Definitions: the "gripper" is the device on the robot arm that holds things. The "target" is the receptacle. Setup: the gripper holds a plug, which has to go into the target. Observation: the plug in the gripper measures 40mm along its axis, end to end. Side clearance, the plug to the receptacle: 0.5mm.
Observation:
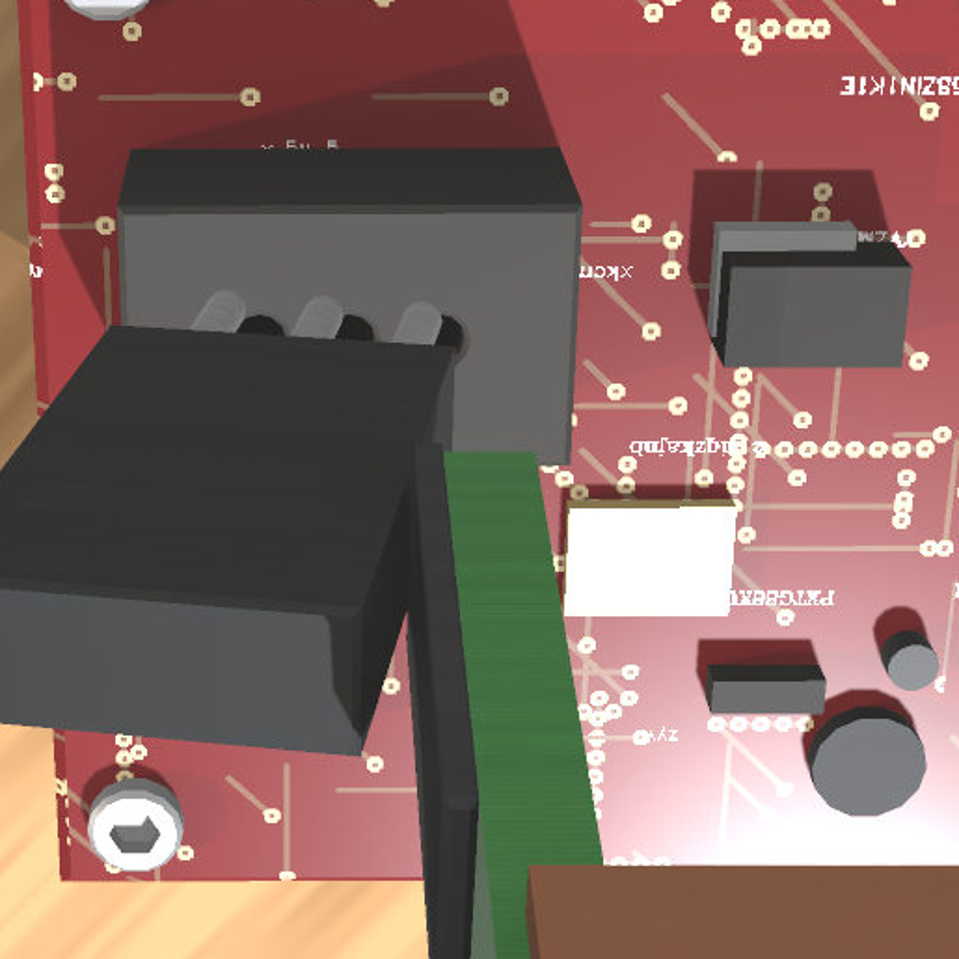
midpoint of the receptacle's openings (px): [349, 341]
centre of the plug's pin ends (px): [324, 314]
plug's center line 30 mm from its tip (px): [196, 558]
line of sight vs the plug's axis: 21 degrees
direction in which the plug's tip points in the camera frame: [0.18, -0.40, 0.90]
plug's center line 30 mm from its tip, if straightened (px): [333, 558]
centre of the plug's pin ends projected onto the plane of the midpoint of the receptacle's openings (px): [321, 245]

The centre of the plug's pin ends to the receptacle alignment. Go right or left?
right

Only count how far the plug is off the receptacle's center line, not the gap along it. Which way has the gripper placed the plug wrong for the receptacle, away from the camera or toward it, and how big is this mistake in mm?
Toward the camera, 5.7 mm.

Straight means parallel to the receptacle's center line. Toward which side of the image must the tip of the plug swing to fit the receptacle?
Left

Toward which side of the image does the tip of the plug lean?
Right
